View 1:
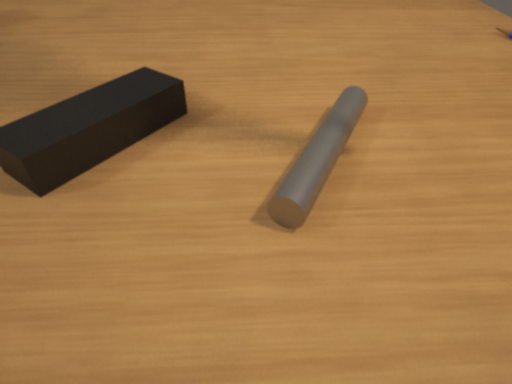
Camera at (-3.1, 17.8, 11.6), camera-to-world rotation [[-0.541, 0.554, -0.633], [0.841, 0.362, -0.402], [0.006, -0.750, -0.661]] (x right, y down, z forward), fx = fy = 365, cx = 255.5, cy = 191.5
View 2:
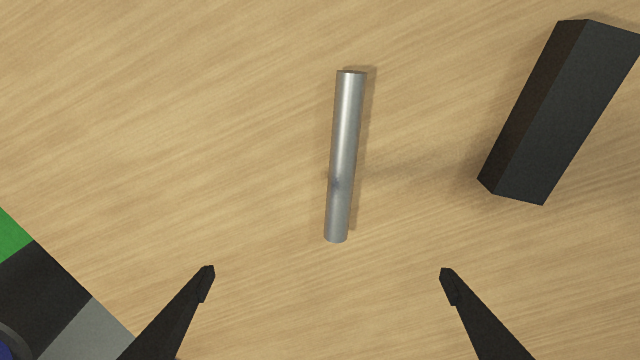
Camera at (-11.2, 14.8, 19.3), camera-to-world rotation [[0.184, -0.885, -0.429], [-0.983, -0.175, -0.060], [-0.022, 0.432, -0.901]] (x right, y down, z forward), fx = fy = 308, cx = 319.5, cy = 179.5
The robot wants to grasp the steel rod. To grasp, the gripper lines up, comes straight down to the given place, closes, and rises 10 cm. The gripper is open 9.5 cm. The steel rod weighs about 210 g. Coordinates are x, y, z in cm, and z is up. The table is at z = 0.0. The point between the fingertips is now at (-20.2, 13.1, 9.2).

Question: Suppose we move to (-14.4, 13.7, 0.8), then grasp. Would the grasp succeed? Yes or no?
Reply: Yes
